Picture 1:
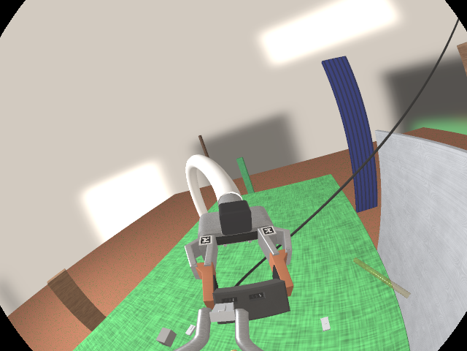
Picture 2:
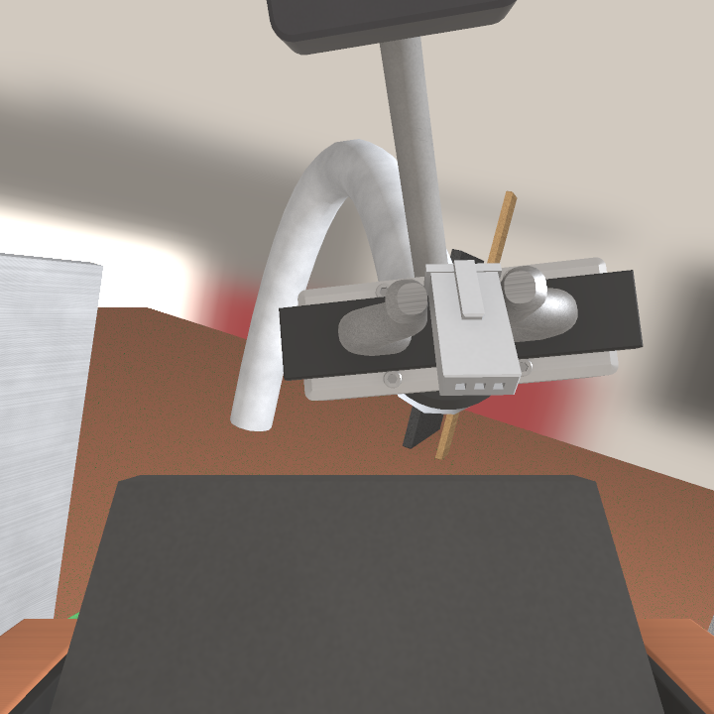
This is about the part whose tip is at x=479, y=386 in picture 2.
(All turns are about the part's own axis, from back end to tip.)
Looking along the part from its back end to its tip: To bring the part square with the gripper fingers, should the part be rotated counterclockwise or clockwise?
Clockwise
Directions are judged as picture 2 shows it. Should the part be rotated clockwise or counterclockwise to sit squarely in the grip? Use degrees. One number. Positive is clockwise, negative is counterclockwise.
-7
